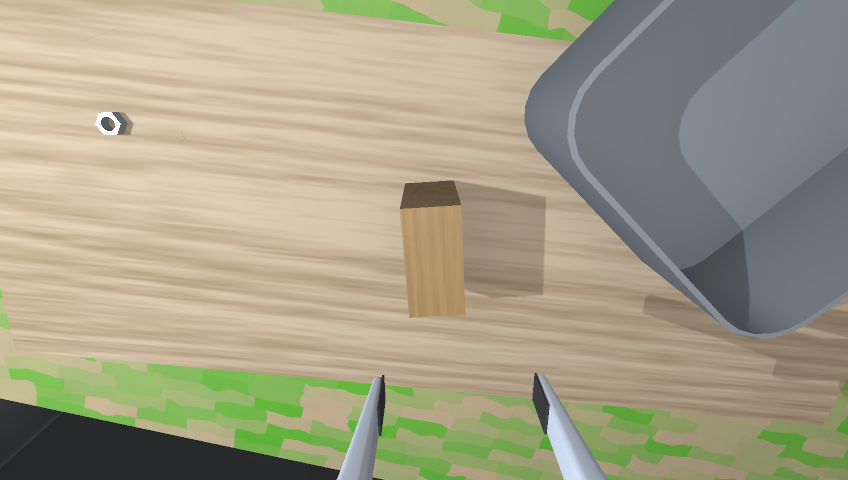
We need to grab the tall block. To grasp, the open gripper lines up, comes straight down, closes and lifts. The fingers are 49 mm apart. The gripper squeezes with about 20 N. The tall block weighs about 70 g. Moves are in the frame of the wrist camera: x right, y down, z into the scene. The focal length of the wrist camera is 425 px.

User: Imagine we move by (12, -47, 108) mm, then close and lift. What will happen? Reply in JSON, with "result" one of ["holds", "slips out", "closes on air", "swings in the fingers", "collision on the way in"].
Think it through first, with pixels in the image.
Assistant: Open fingertips: (423, 243) and (506, 242)
Their height above the table: 33 mm
Way in: a finger hits the tall block at (422, 252).
Answer: {"result": "collision on the way in"}
